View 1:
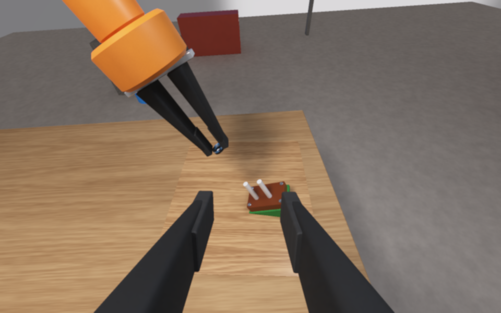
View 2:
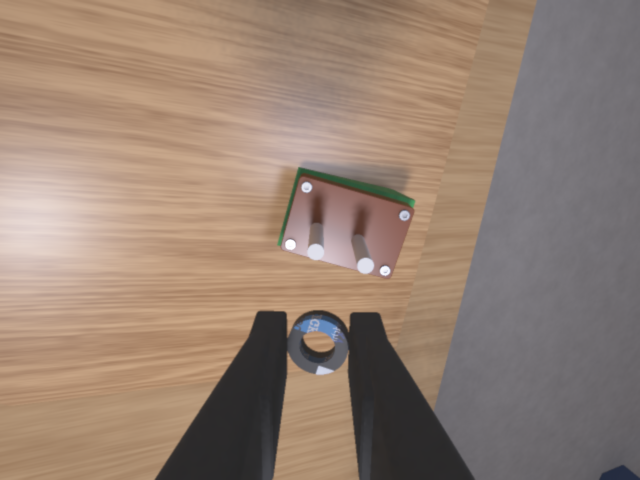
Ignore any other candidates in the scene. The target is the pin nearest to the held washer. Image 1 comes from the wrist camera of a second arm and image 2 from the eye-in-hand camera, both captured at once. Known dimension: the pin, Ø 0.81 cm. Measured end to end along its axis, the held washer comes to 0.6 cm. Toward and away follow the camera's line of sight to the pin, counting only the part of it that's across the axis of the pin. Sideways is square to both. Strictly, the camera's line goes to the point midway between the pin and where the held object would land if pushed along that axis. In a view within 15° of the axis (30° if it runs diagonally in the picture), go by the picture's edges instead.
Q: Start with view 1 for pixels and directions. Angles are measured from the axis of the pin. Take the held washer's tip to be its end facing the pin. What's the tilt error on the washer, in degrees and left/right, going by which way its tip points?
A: 7° right
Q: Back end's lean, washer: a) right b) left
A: b
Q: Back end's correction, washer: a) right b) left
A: a
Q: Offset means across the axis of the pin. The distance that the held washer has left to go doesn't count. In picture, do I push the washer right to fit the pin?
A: No
